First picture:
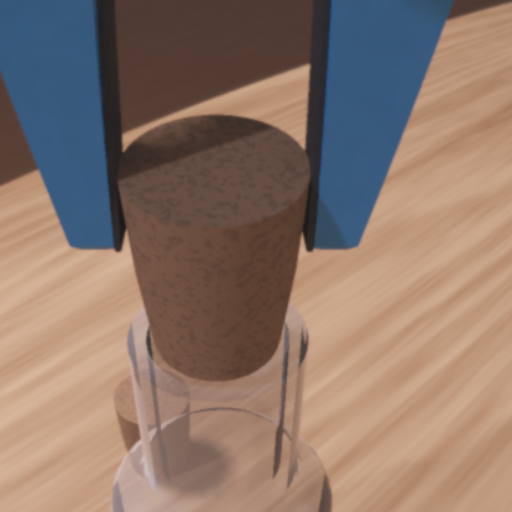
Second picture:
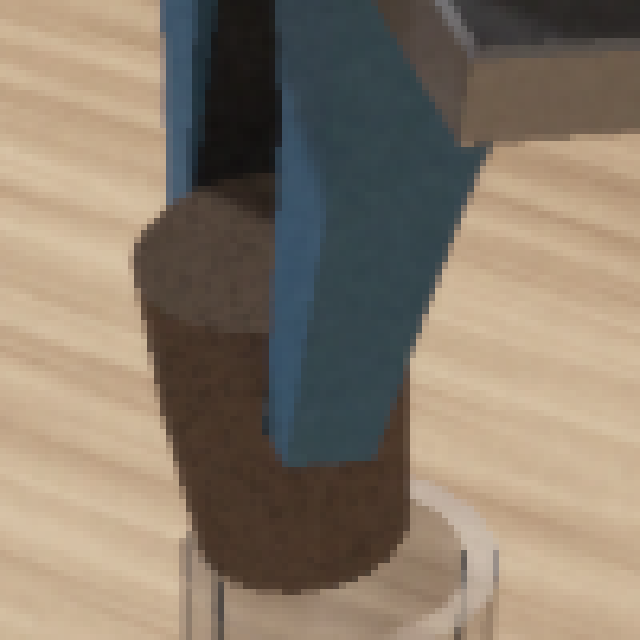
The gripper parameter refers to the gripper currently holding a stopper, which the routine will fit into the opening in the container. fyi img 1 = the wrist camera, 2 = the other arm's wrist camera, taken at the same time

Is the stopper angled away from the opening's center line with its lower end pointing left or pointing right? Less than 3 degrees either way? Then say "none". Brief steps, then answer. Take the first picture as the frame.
Lower end at [217, 330]
20 mm back along its center line: [214, 194]
If it were straight, that would be at [213, 180]
The difference has a component of 0.7 px right
At about 10.17 px/mm, that's 0.7 / 10.17 = 0.1 mm
Its back end leans asin(0.1 / 20) = 0° that way
Answer: none
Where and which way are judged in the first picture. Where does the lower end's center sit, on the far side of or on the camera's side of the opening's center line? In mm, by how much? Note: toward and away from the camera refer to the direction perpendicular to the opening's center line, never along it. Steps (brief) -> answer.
The first picture: lower end at [217, 330], opening at [217, 335]
The second picture: lower end at [301, 524], opening at [340, 557]
Let g be the gap along the axis, d the offset away from the first picture's camera, and s the offset to the right in the first picture
s ≈ -0.1 mm
In the first picture it looks 0.6 mm out along the axis: 0.74 g + 0.67 d = 0.6
In the second picture it looks -2.8 mm across the axis (right is positive): 0.94 d + 0.33 s = -2.8
Solving: g = 3.5 mm, d = -2.9 mm
Answer: 2.9 mm to the camera's side
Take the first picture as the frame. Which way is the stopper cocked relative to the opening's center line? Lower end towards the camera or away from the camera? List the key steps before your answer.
If it were straight, the stopper would be seen about 48° from end-on
It's seen about 41° from end-on
Its back end leans 48 - 41 = 7° towards the camera, so its lower end points away from the camera
Answer: away
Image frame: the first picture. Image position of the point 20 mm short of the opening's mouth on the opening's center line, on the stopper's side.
[214, 194]
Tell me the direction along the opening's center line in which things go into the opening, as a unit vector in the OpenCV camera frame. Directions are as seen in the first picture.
[0.02, 0.74, 0.67]
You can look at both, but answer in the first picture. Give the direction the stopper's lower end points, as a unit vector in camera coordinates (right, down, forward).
[0.02, 0.65, 0.76]
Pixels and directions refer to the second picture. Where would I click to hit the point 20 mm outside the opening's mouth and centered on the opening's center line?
[349, 321]
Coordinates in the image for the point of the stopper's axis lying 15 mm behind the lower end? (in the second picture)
[280, 353]
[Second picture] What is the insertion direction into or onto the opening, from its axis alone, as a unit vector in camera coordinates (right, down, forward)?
[-0.04, 0.82, 0.57]
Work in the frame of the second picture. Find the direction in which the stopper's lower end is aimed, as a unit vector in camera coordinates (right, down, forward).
[0.09, 0.79, 0.60]
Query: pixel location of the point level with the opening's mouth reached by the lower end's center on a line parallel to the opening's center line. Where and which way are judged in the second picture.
[300, 564]
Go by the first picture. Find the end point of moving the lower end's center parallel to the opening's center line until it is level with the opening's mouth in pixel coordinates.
[217, 351]
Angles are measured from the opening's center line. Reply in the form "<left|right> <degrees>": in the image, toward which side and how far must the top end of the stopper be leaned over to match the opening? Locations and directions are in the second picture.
right 7
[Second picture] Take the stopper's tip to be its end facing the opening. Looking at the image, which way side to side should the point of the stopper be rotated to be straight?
Left
